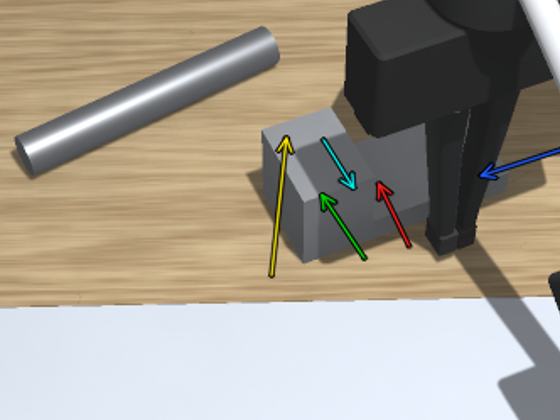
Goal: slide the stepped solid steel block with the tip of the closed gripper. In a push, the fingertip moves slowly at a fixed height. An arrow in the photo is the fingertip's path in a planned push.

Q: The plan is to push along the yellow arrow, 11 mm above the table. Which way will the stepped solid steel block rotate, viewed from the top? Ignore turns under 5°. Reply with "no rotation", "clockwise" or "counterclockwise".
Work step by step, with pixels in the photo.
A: The push goes from (271, 275) to (286, 138).
In the photo, it goes mostly up.
The center of mass is at (356, 179). Projected to the push's height, it's at (356, 189).
The push's line passes left of the center of mass.
Pushing up, left of the center of mass, turns it clockwise.
Answer: clockwise
